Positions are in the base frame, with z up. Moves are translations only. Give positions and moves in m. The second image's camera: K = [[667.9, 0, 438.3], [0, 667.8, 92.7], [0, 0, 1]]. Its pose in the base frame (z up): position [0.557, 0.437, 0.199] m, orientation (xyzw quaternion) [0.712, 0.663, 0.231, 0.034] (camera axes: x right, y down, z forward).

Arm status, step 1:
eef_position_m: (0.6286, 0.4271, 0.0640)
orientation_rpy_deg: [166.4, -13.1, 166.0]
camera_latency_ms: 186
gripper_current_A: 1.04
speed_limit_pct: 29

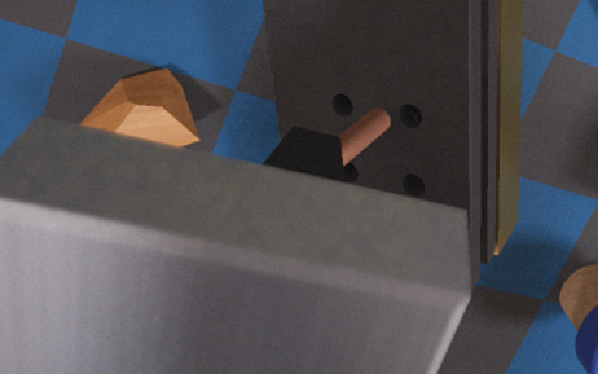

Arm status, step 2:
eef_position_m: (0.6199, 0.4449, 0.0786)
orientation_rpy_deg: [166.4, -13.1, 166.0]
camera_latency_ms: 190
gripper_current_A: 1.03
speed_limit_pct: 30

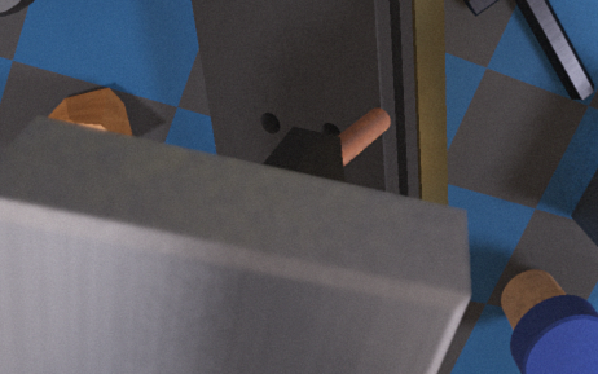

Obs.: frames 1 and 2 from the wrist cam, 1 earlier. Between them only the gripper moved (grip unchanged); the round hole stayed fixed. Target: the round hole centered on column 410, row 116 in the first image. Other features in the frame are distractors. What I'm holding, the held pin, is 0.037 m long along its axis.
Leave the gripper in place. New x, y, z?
(0.6199, 0.4449, 0.0786)

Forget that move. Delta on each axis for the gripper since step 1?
(-0.0087, 0.0178, 0.0146)
